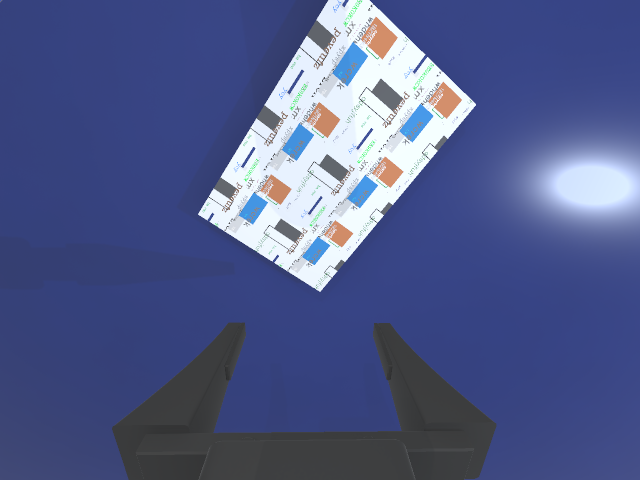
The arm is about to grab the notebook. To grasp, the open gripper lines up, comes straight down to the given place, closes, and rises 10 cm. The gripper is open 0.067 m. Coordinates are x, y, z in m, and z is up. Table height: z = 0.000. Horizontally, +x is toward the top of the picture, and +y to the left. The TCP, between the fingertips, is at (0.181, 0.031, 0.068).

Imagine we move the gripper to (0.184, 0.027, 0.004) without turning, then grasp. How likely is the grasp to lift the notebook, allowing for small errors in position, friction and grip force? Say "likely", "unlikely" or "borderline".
unlikely
